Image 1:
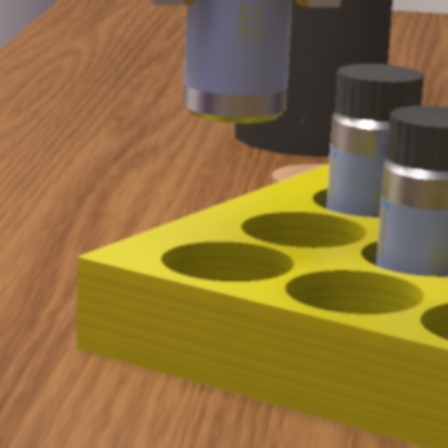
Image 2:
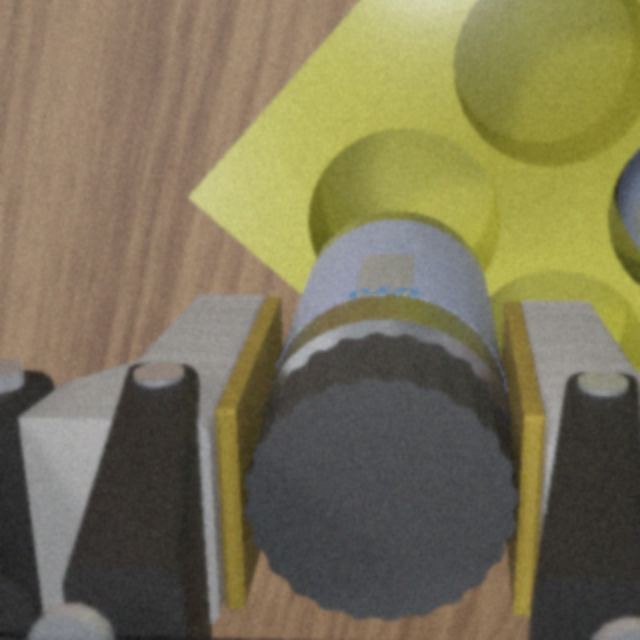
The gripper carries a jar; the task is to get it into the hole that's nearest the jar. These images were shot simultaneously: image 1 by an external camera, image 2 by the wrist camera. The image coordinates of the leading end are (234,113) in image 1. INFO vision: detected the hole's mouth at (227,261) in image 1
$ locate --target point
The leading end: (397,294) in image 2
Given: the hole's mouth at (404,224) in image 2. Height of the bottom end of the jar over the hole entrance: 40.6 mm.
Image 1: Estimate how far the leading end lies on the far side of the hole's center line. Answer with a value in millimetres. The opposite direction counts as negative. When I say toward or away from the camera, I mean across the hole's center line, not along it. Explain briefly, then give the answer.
Image 1: leading end at (234,113), hole at (227,261)
Image 2: leading end at (397,294), hole at (404,224)
Let g be the gap along the axis, d the offset away from image 1's camera, and s the offset to the right in image 1
s ≈ 0.0 mm
In image 1 it looks 38.8 mm out along the axis: 0.95 g + 0.3 d = 38.8
In image 2 it looks 10.6 mm out along the axis: 0.26 g - 0.96 d + 0.07 s = 10.6
Solving: g = 40.8 mm, d = 0.0 mm
So: 0.0

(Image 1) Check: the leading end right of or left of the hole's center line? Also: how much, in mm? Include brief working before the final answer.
Leading end at (234,113), hole at (227,261)
Gap along the axis ≈ 40.6 mm
Pushed straight in, it lands at (227,260)
Its miss has a component of 0.1 px right
Scale that way ≈ 3.7 px/mm
Offset = 0.1 / 3.7 = 0.0 mm
So: 0.0 mm
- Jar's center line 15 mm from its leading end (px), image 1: (236,56)
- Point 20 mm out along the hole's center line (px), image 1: (230,189)
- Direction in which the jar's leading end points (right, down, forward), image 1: [-0.04, 0.94, 0.34]
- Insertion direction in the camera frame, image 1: [-0.04, 0.93, 0.36]
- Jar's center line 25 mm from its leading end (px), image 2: (393,354)
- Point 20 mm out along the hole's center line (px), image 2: (401,255)
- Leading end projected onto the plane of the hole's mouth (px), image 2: (404,223)
